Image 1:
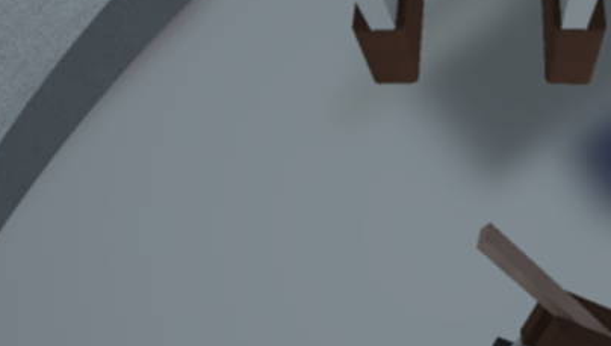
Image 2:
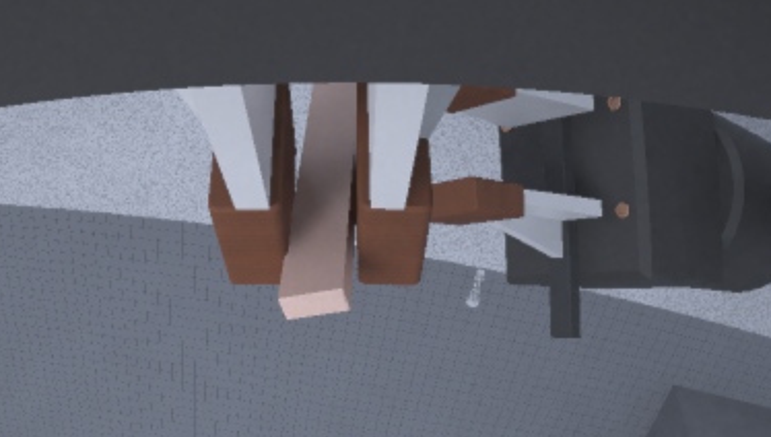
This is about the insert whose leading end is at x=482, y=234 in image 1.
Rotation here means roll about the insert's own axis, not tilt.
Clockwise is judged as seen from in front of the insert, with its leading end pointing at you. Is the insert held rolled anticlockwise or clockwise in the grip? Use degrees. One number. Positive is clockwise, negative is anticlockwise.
14.4
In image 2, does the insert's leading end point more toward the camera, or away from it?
Away
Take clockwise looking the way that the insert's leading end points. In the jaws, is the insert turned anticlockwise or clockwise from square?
Anticlockwise
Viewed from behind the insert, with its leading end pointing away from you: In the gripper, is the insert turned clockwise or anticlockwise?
Anticlockwise
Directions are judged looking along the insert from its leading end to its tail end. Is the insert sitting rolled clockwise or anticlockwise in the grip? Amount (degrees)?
Clockwise, 14.4°
